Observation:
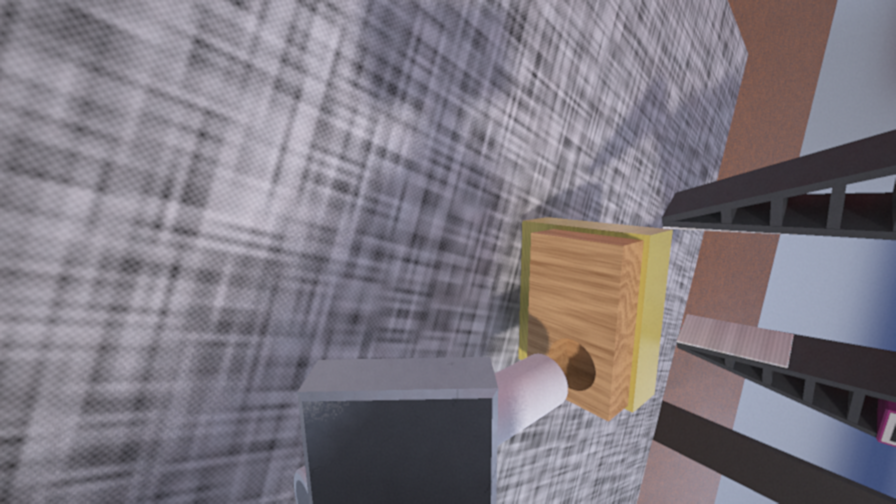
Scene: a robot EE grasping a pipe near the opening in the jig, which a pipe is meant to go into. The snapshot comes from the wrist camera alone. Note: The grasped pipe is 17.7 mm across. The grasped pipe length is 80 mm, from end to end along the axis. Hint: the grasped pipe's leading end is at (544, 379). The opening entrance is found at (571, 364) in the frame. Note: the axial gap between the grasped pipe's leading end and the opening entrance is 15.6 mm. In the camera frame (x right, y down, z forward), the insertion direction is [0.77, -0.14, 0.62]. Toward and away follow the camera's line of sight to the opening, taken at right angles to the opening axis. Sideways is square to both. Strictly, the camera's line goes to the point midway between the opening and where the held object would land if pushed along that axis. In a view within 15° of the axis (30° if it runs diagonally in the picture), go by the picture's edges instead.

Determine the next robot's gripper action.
It's lined up and straight, so push it straight in.
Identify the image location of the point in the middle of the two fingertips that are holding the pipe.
(433, 439)
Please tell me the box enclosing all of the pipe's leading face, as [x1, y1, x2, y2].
[524, 353, 567, 405]
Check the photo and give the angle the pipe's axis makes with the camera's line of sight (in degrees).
45 degrees
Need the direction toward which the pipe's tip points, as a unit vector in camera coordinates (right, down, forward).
[0.77, -0.14, 0.62]
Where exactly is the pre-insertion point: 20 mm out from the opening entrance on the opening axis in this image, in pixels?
(536, 384)
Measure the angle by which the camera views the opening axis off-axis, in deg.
41 degrees
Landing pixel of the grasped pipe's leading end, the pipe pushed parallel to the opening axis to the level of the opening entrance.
(571, 364)
